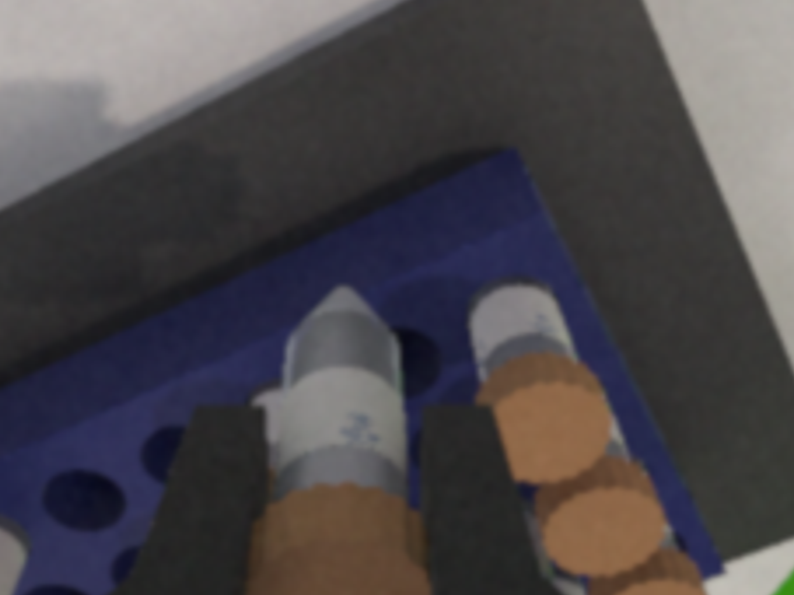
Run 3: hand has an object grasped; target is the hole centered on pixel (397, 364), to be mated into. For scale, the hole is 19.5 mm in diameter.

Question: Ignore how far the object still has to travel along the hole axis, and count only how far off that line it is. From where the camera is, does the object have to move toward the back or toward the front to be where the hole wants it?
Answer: back
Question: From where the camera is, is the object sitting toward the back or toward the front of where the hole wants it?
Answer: front
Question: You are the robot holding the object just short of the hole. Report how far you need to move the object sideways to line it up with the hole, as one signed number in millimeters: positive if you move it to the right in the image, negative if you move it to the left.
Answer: +10.1 mm
